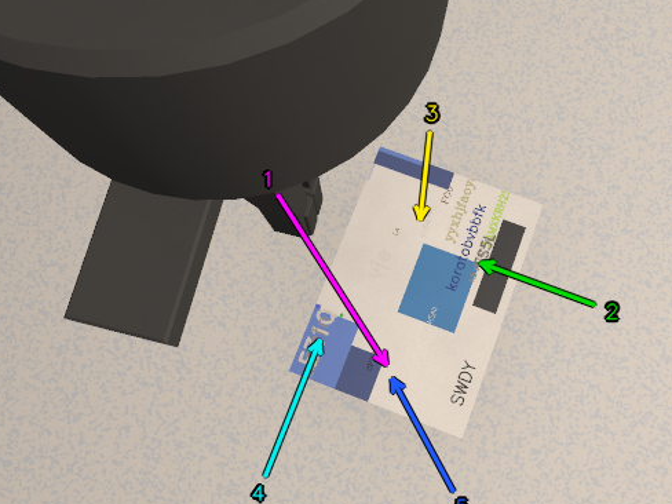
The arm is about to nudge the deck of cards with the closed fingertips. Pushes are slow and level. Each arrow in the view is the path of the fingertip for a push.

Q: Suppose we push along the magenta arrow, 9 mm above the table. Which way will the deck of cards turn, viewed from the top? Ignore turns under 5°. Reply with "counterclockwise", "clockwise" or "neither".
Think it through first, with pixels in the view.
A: The push goes from (278, 195) to (385, 363).
In the view, it goes mostly down.
The center of mass is at (416, 291).
The push's line passes left of the center of mass.
Pushing down, left of the center of mass, turns it counterclockwise.
Answer: counterclockwise
